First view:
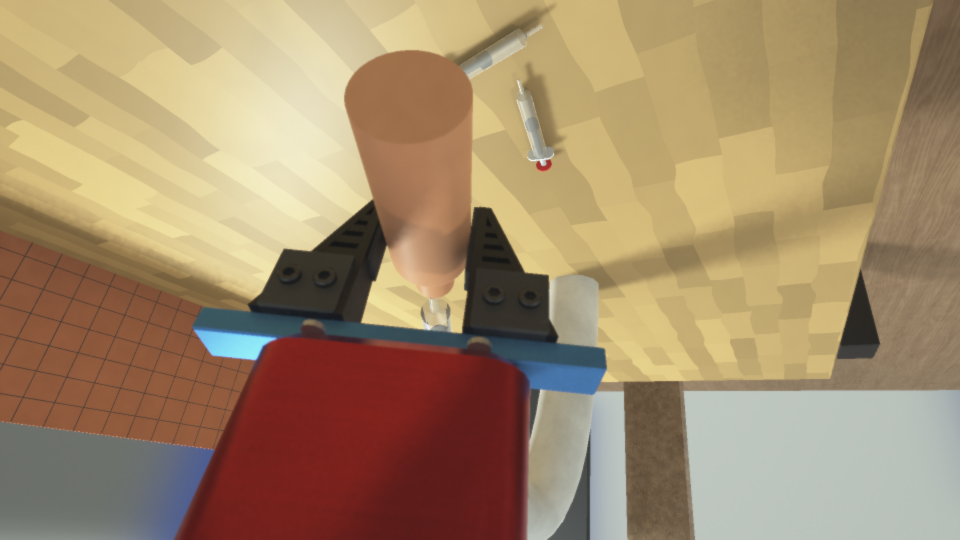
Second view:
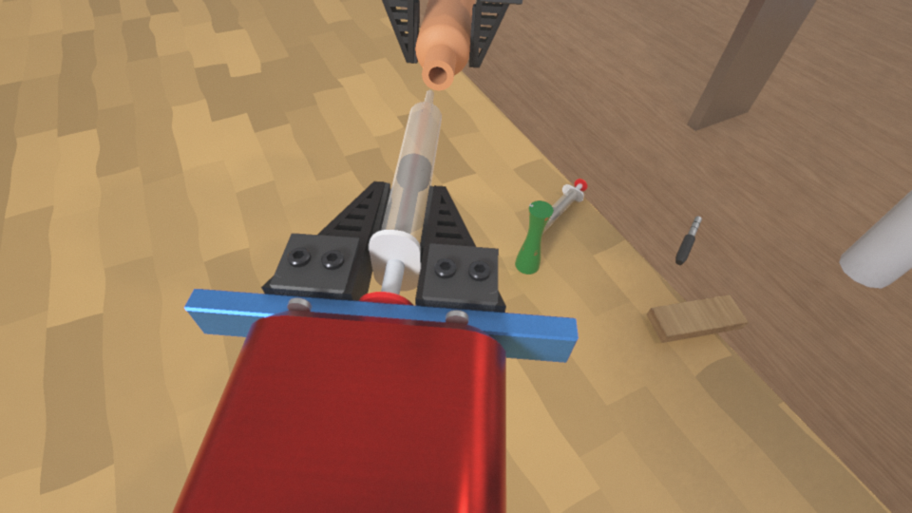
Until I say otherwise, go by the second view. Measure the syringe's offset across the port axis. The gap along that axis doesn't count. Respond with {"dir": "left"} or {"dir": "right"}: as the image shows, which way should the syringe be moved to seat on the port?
{"dir": "right"}
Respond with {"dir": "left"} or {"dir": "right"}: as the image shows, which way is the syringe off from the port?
{"dir": "left"}
